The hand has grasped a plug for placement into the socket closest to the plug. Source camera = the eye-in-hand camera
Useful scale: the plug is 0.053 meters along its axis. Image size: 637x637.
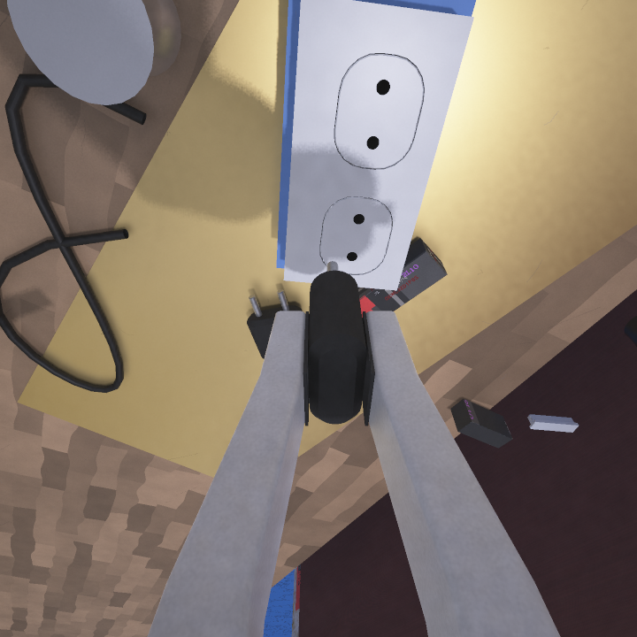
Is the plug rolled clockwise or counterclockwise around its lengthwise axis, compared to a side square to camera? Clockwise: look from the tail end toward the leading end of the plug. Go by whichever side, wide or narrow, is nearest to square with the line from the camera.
Clockwise
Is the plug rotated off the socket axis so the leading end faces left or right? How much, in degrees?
0 deg
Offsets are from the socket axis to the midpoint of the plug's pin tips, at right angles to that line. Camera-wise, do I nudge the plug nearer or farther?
nearer
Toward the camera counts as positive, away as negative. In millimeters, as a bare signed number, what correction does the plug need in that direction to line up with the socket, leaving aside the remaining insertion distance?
1.6
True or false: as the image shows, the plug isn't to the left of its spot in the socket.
False
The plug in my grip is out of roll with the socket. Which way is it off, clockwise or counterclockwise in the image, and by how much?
Counterclockwise, by 6°.
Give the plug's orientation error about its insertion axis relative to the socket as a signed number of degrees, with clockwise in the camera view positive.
-6°
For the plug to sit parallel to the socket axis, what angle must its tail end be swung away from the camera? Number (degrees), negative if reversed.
0
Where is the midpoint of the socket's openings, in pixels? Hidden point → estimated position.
(355, 238)
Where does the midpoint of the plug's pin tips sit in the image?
(331, 286)
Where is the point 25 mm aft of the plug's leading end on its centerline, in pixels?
(333, 327)
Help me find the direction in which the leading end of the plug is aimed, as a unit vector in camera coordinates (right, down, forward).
[0.00, -0.63, 0.78]
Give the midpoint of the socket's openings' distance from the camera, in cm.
18.4 cm
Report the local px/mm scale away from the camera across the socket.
2.0
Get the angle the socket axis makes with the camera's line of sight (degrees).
28
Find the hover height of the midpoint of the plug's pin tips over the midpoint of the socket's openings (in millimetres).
33.9
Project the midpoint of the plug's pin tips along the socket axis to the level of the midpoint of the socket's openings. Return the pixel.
(329, 244)
